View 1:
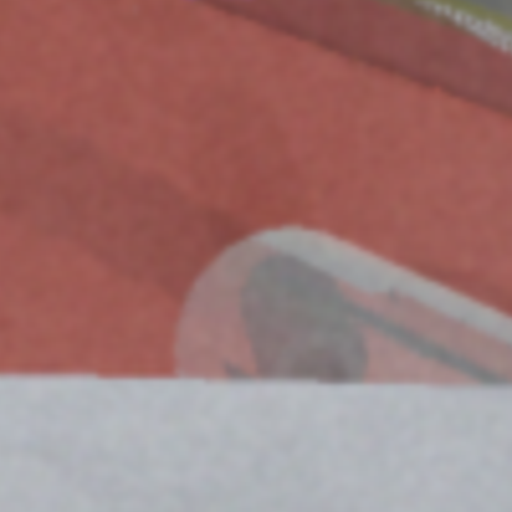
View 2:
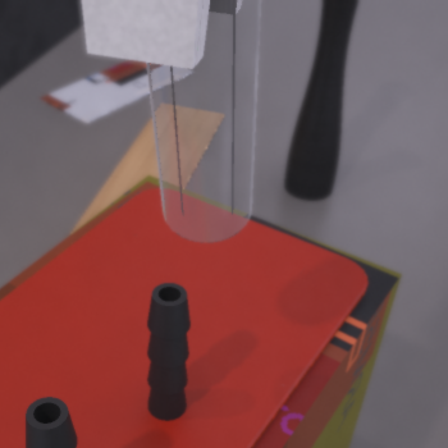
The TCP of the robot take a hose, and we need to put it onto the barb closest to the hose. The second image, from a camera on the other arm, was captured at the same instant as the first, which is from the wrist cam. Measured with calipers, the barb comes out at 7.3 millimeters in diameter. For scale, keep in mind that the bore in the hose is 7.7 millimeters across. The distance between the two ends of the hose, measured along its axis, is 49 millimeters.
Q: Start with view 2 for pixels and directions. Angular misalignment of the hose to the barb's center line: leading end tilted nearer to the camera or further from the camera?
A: further

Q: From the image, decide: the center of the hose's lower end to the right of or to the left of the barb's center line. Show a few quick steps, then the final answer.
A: Leading end at (207, 208), barb at (169, 294)
Gap along the axis ≈ 15.5 mm
Pushed straight on, it lands at (202, 287)
Its miss has a component of 32.6 px to the right
Scale that way ≈ 6.17 px/mm
Offset = 32.6 / 6.17 = 5.3 mm
Answer: right

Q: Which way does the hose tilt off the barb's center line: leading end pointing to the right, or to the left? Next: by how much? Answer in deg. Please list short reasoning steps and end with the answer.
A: Leading end at (207, 208)
20 mm back along its center line: (203, 103)
If it were straight, that would be at (215, 80)
The difference has a component of 11.1 px to the left
At about 7.83 px/mm, that's 11.1 / 7.83 = 1.4 mm
Its tail end leans asin(1.4 / 20) = 4° that way, so its leading end points to the right
Answer: right, 4°
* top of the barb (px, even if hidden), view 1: (319, 376)
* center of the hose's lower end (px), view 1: (286, 343)
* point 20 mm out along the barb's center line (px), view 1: (345, 441)
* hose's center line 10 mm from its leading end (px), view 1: (346, 377)
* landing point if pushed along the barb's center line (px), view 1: (270, 300)

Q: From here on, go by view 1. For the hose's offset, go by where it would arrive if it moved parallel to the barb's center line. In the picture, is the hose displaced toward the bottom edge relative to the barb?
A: No

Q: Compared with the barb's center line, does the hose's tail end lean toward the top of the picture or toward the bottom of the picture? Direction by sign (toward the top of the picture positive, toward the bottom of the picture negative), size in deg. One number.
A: -1
